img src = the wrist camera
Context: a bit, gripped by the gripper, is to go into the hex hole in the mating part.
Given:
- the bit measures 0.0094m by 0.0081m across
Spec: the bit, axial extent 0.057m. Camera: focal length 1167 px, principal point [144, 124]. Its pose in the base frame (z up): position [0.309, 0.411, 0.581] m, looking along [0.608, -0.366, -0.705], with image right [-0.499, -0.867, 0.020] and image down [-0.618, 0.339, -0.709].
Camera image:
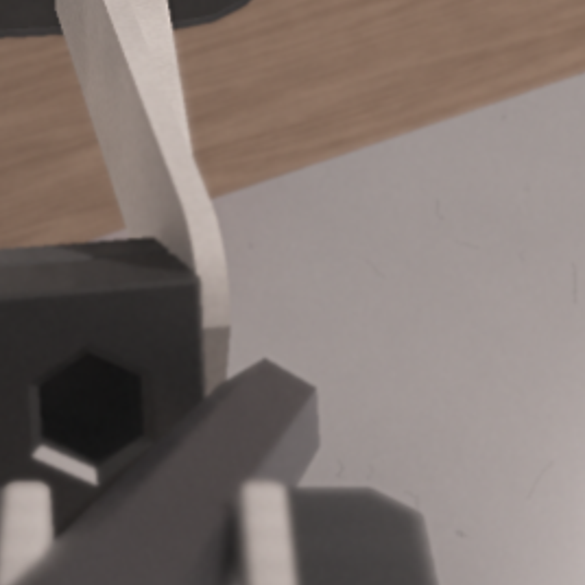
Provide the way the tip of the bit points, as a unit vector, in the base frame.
[0.44, -0.64, -0.63]
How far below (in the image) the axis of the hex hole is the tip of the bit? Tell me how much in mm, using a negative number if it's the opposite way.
-1
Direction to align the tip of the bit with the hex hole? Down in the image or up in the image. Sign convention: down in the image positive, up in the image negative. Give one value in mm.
+1
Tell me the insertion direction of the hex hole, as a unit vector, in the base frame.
[0.72, -0.23, -0.65]
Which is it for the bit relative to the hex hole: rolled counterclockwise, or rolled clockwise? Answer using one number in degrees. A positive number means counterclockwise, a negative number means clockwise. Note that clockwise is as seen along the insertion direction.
+1
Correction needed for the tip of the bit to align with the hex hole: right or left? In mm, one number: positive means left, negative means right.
+14
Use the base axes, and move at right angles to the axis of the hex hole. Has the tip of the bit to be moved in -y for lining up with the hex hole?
No
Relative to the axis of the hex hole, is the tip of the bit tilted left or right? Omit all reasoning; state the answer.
Right
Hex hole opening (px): [93, 413]
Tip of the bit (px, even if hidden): [269, 413]
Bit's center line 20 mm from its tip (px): [202, 498]
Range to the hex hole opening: 9.9 cm
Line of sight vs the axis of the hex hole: 19 degrees
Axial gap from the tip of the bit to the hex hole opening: 4 mm
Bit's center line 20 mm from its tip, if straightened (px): [356, 509]
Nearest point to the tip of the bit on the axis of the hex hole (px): [99, 430]
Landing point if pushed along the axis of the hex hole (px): [255, 398]
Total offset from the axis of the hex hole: 14 mm
